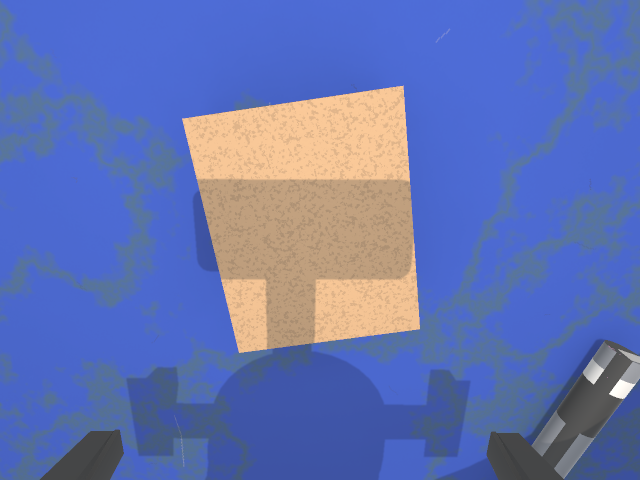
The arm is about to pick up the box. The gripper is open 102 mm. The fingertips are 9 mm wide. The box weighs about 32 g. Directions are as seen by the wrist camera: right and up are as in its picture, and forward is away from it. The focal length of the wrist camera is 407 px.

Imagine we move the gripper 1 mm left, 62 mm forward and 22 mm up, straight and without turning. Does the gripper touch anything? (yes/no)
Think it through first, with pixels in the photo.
Path of the gripper's tip: (307, 441) to (309, 320)
Height above the table: 55 mm to -11 mm
After 55 mm, a finger hits the table at (434, 343).
Answer: yes

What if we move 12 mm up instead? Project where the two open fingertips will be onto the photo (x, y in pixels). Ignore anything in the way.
(122, 397) and (488, 399)

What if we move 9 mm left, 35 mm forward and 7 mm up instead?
(143, 375) and (424, 377)

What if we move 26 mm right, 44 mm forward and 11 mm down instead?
(246, 413) and (509, 414)

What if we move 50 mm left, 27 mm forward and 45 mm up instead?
(15, 272) and (313, 276)

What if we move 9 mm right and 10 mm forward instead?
(167, 423) and (501, 425)

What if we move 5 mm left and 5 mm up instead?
(104, 423) and (470, 425)
